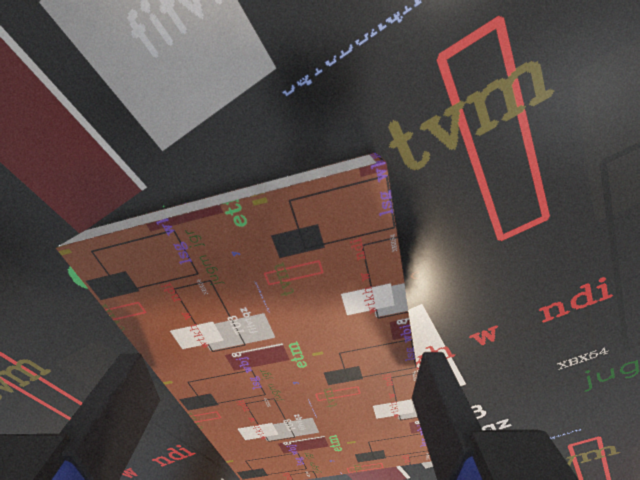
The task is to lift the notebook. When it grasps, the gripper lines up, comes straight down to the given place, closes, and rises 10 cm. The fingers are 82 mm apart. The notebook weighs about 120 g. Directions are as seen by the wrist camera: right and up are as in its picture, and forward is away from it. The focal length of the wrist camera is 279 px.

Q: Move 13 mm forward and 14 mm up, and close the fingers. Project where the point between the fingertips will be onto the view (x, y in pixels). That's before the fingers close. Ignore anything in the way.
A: (289, 319)

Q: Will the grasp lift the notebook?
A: No.
